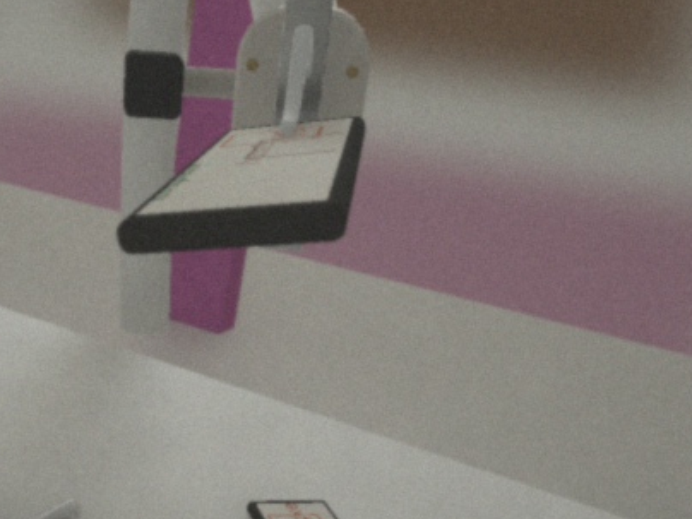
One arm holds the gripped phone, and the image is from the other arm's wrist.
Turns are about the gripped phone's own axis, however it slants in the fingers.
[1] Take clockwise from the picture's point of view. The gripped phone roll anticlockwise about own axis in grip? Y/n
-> Yes
